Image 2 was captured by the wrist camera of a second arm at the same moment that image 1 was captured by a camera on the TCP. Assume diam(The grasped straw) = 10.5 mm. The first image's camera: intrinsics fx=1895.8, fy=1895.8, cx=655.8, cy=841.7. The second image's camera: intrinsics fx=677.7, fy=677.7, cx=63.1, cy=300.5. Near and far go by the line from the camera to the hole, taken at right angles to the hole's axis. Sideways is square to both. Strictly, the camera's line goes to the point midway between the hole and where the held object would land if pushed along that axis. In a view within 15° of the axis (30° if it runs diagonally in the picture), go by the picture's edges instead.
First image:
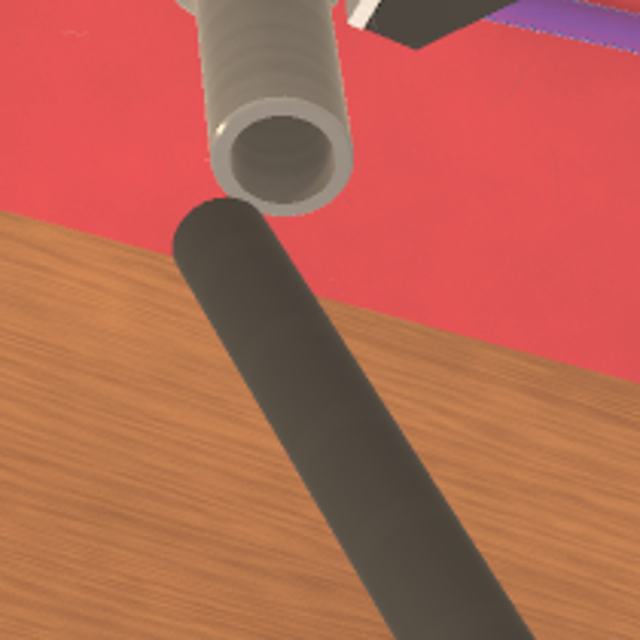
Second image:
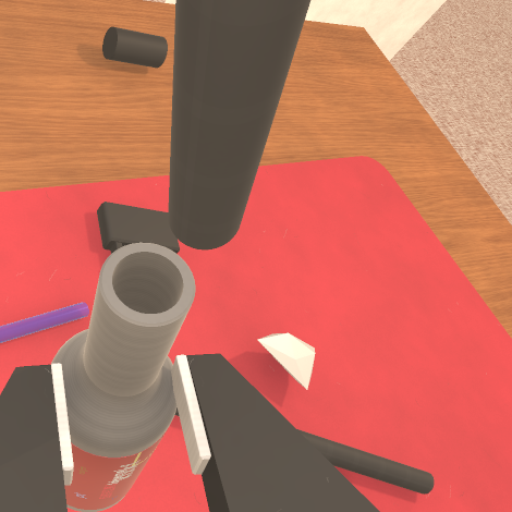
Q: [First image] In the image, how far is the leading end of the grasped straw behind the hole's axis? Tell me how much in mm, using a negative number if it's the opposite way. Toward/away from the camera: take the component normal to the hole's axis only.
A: -0.2
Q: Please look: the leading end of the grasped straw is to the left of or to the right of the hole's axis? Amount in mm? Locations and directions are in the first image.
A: 7.4 mm left
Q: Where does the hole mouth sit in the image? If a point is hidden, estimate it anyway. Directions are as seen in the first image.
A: [283, 160]
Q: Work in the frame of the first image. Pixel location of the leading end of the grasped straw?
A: [221, 242]
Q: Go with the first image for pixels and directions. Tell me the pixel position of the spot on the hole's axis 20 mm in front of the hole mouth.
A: [299, 285]
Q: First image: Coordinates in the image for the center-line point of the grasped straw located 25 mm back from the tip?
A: [308, 384]
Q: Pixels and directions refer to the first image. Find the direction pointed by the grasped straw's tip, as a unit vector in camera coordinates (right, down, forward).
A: [-0.46, -0.72, 0.52]
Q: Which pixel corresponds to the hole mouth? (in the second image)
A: [147, 282]
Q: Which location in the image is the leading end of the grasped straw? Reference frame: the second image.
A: [204, 215]
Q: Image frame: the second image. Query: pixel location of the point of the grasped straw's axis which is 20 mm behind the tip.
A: [215, 150]
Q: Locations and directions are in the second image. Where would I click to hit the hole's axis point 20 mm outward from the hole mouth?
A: [172, 206]
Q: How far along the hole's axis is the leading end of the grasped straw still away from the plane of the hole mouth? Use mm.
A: 12.9 mm
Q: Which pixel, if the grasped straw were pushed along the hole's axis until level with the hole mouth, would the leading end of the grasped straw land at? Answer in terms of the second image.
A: [185, 262]
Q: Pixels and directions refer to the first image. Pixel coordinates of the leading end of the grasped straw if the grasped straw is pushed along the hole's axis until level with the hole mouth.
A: [213, 162]
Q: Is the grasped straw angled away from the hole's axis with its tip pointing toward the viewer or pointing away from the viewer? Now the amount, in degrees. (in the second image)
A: 16.2° away
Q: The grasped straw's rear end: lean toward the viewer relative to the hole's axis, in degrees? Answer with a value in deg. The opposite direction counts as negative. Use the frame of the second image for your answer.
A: 16.2
